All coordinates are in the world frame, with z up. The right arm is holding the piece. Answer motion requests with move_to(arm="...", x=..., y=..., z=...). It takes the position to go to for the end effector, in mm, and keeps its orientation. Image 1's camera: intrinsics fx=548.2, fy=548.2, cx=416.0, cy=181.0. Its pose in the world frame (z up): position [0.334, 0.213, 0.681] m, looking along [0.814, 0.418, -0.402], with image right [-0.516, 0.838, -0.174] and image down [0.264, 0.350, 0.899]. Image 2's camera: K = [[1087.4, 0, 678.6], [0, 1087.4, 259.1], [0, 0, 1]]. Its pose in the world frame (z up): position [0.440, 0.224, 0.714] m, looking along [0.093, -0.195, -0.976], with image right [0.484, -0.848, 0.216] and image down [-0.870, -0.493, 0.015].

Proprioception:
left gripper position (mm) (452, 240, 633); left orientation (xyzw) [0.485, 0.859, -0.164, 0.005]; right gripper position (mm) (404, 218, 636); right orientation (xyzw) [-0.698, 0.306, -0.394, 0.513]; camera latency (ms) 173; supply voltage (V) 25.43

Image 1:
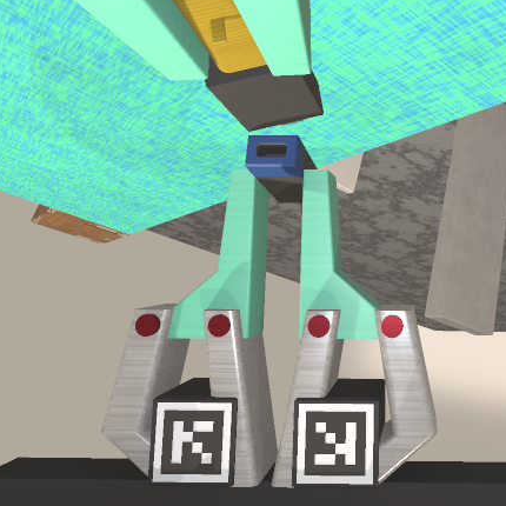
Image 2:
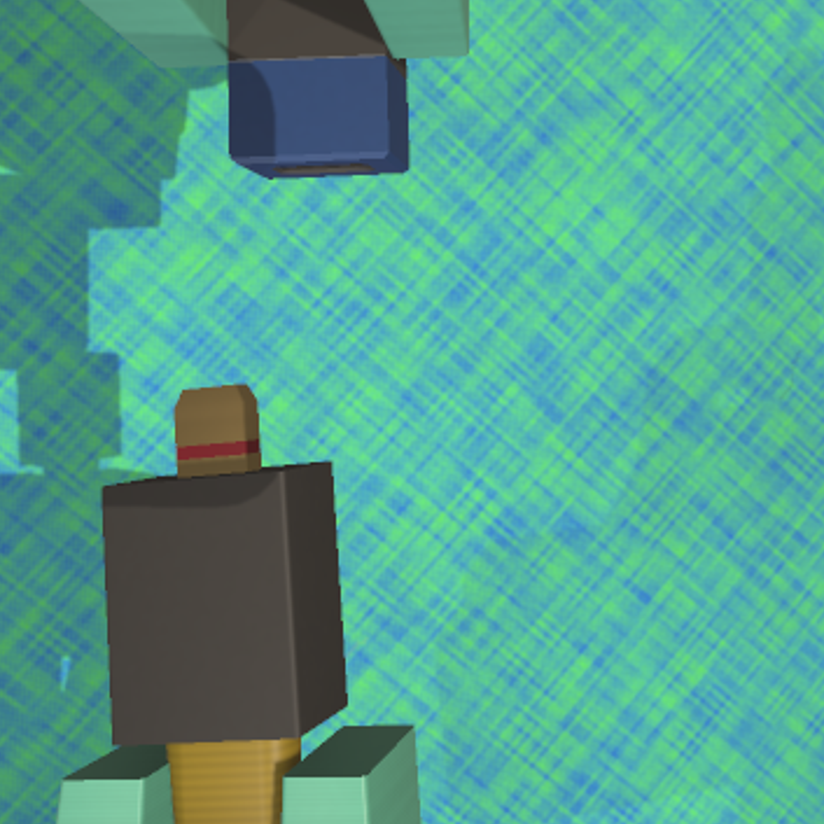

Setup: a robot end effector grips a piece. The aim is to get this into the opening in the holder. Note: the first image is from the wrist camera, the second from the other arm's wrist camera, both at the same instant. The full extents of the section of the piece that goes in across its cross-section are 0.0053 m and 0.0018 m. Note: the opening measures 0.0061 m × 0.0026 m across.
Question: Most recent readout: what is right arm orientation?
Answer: [-0.698, 0.306, -0.394, 0.513]

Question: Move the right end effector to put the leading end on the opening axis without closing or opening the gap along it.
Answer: move_to(arm="right", x=408, y=212, z=637)

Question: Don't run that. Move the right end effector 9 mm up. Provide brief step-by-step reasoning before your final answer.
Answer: Now at (404, 218, 636)
Move by (0, 0, 9)
x: 404 + 0 = 404
y: 218 + 0 = 218
z: 636 + 9 = 645
Answer: move_to(arm="right", x=404, y=218, z=645)
